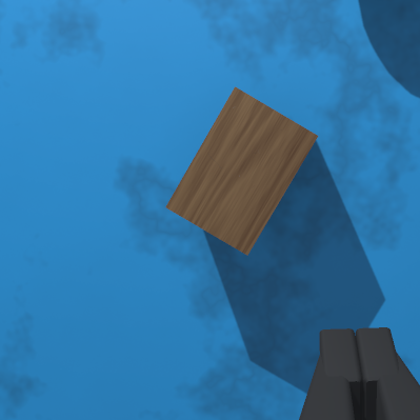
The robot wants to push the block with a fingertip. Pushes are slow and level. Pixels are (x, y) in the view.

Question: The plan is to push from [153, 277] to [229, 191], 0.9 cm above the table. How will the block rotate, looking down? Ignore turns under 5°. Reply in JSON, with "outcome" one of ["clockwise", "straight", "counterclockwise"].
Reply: {"outcome": "straight"}
